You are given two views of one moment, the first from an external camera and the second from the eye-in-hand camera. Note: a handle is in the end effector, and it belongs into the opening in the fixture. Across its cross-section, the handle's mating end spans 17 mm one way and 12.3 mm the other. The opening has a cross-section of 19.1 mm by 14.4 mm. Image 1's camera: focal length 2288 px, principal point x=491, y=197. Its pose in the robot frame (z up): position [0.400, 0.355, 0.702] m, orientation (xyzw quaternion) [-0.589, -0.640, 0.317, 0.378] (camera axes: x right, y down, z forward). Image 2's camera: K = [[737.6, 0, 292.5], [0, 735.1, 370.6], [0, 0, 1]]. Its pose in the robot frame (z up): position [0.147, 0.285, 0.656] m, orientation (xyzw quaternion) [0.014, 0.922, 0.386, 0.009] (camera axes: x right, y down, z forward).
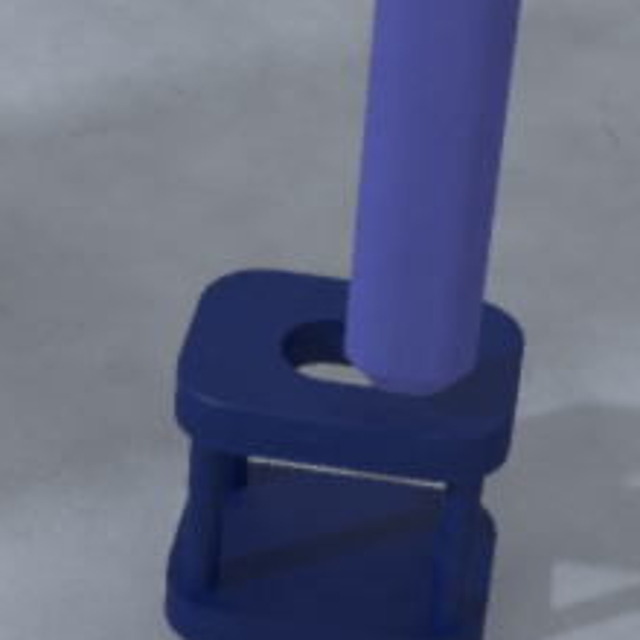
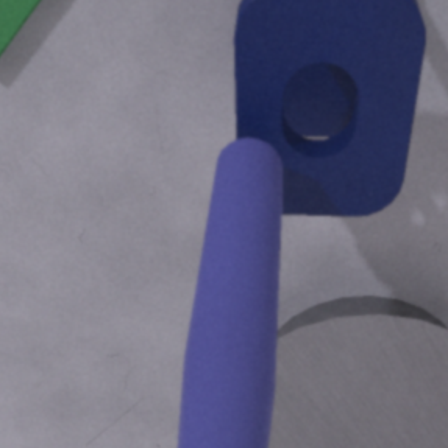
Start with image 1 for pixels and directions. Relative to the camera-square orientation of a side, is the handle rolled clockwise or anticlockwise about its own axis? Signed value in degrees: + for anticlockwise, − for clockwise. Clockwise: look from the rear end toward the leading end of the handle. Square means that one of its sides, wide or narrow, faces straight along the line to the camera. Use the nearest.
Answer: -1.2
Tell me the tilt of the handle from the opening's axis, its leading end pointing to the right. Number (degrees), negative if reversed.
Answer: 0.3
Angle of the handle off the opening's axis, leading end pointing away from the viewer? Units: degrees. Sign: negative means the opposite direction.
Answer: 0.3
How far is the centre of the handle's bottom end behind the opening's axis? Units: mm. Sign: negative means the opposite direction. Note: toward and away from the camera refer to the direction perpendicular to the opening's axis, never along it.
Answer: -13.4
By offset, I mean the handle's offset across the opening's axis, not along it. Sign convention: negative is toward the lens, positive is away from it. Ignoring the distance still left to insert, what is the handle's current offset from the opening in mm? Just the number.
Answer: -13.4
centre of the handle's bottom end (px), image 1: x=407, y=377
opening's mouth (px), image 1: x=350, y=352
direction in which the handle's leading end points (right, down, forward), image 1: [-0.11, 0.85, 0.52]
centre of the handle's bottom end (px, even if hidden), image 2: x=251, y=169
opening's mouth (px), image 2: x=319, y=112
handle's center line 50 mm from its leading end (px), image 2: x=233, y=347
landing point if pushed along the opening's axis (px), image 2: x=252, y=152
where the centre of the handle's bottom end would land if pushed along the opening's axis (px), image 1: x=402, y=416
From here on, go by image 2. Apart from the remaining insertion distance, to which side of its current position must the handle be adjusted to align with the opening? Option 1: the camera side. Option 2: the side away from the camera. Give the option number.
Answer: 1
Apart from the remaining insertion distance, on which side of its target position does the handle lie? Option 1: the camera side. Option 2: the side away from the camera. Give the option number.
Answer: 2
